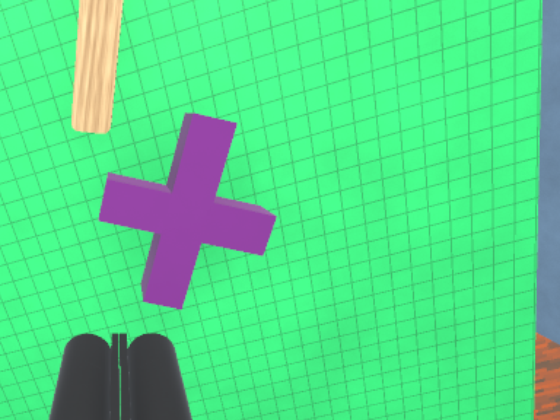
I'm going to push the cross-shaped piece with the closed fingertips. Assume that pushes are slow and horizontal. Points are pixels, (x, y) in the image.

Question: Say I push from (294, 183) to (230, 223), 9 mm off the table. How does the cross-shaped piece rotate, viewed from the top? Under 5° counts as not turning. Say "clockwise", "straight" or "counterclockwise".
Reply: clockwise
